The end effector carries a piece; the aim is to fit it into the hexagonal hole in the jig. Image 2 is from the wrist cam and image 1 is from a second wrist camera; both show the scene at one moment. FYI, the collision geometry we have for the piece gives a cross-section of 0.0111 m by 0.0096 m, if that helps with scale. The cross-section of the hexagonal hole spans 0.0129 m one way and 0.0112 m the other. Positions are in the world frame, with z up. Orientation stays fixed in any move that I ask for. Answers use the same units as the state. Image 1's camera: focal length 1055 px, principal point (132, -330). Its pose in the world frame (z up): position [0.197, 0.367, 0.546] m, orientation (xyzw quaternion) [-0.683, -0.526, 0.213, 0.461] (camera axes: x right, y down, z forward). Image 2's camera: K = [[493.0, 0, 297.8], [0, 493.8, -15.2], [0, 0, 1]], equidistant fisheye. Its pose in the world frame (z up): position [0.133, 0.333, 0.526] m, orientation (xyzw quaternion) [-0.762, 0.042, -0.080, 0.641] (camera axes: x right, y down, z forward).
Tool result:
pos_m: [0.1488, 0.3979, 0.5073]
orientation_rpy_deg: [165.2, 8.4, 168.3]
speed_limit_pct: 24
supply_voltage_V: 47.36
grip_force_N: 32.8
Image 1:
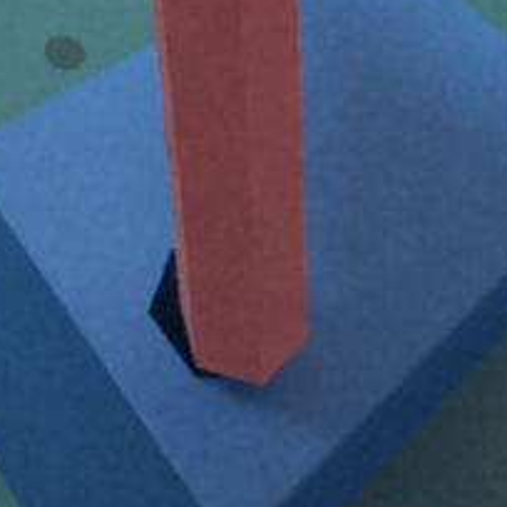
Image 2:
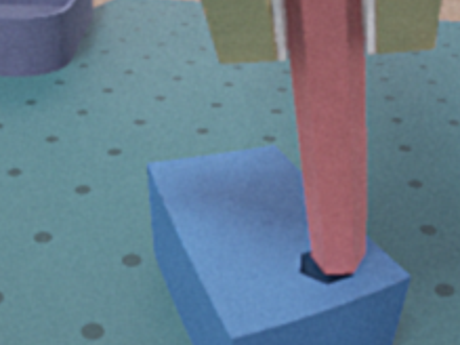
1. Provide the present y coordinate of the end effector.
0.3979
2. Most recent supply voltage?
47.36 V
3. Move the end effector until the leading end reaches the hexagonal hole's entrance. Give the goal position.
[0.1462, 0.3971, 0.5057]
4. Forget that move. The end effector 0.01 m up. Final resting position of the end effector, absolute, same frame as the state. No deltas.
[0.1488, 0.3979, 0.5173]
